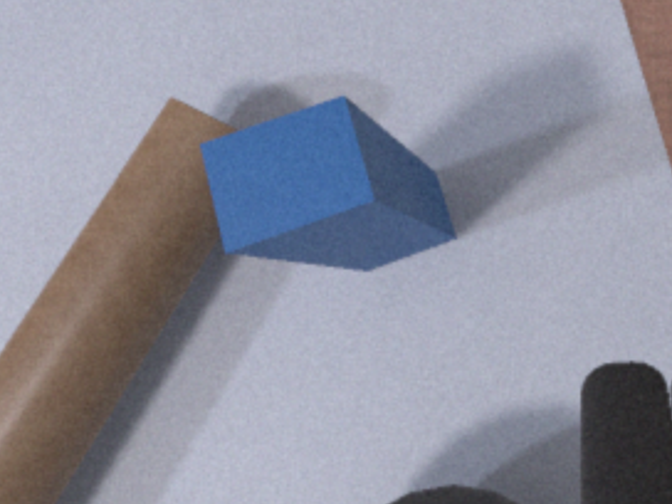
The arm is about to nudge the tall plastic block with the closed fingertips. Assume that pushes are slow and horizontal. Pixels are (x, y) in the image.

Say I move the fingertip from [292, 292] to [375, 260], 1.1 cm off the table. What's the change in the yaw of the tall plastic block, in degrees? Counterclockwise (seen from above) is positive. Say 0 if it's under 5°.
34
